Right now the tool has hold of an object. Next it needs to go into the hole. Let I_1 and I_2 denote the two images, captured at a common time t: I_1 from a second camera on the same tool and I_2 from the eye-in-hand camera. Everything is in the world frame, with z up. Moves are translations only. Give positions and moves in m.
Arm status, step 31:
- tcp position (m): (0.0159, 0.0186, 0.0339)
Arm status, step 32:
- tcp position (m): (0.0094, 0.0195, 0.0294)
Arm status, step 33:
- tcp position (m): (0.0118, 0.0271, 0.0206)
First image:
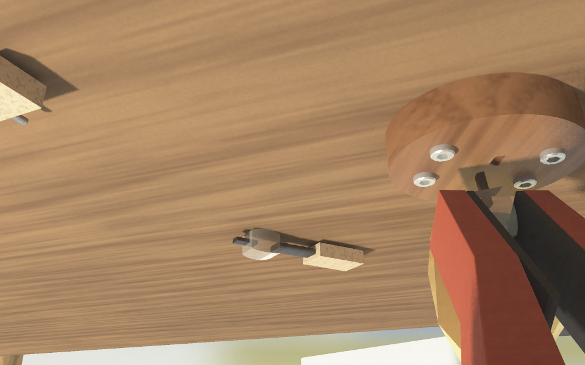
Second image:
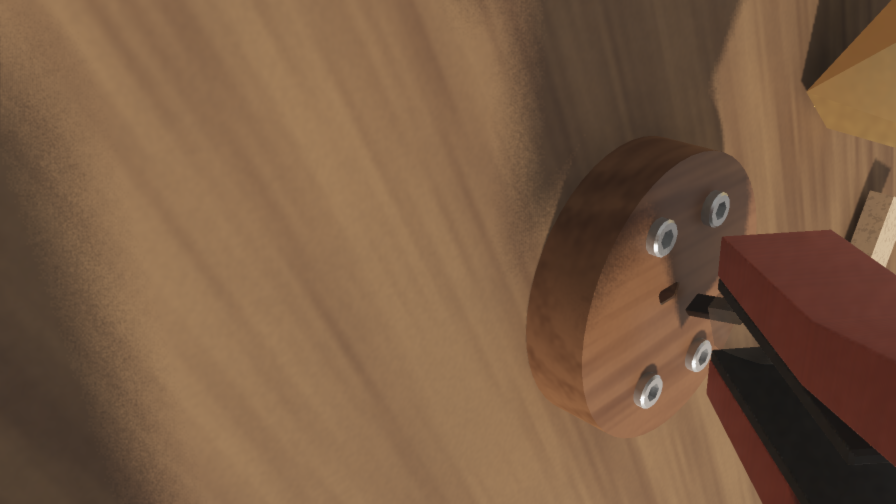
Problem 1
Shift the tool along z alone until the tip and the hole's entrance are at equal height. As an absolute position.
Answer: (0.0118, 0.0271, 0.0191)

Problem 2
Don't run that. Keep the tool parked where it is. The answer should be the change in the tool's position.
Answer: (0.0000, 0.0000, 0.0000)
